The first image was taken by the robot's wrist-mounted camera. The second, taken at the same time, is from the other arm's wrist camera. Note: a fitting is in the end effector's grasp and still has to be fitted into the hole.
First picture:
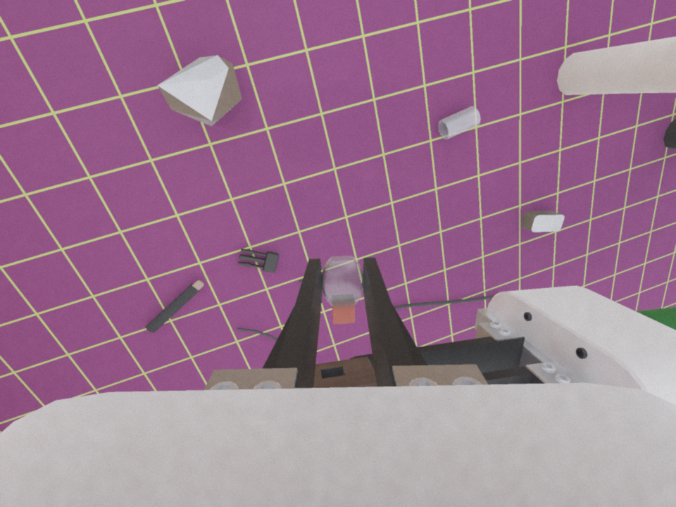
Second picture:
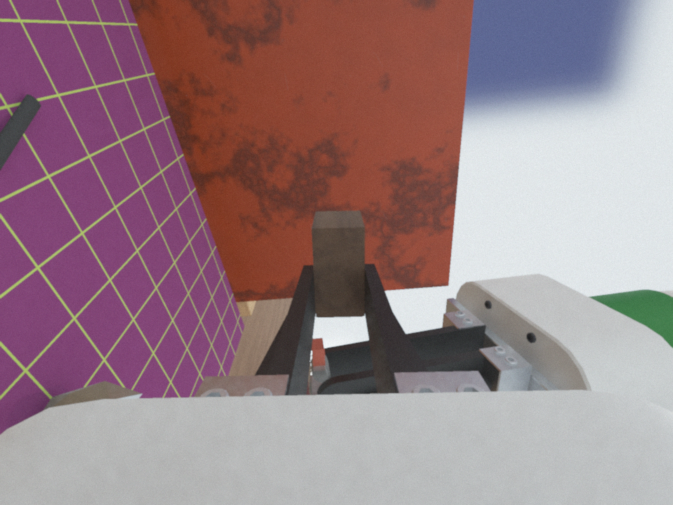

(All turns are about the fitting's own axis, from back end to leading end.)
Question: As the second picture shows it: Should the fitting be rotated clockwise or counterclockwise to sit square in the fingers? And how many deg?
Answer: Counterclockwise, 4°

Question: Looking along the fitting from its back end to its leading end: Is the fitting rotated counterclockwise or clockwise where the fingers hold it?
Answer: Counterclockwise
